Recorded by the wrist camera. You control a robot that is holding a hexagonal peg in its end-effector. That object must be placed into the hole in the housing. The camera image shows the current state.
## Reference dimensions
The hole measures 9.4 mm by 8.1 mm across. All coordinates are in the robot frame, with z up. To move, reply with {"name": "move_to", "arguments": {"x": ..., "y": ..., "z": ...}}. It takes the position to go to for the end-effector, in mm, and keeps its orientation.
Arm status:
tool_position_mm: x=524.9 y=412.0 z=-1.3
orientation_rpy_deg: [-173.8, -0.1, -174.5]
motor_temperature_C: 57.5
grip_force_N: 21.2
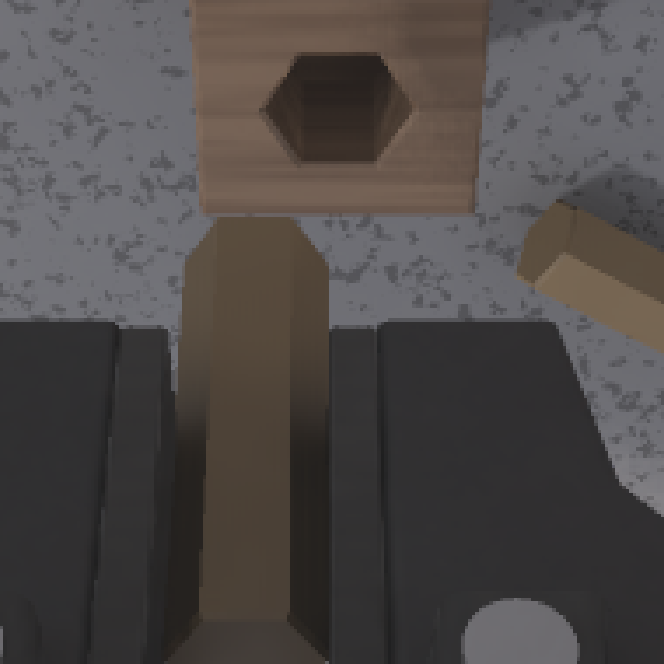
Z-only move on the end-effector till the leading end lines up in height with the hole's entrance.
{"name": "move_to", "arguments": {"x": 524.9, "y": 412.0, "z": -15.5}}
